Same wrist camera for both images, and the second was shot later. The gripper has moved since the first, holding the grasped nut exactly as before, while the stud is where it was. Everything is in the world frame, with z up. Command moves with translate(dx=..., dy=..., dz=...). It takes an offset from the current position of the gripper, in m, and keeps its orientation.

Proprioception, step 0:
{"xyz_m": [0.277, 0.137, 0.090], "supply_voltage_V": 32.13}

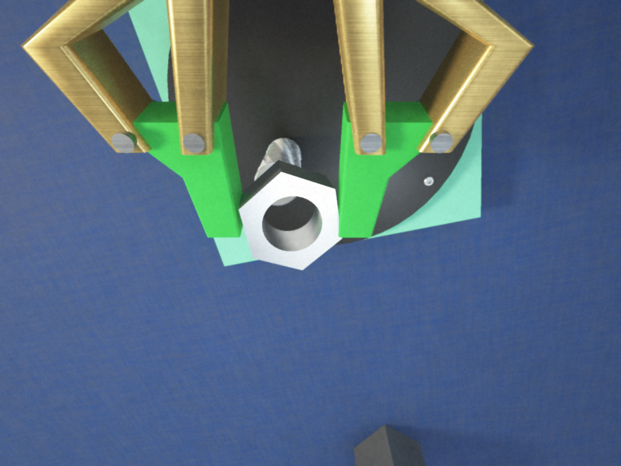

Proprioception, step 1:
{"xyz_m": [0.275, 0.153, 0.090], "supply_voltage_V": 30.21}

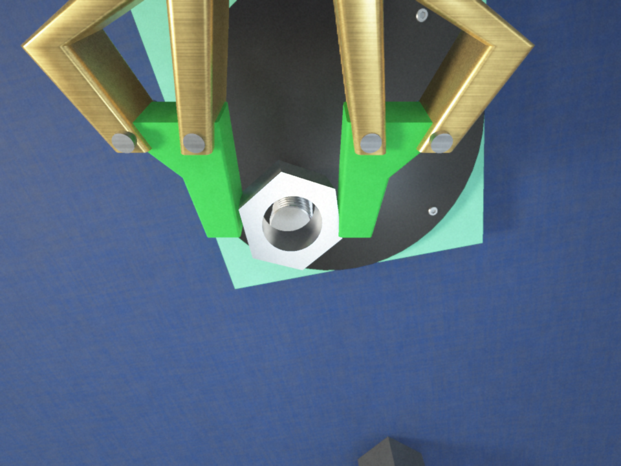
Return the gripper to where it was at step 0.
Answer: translate(dx=0.002, dy=-0.016, dz=0.000)
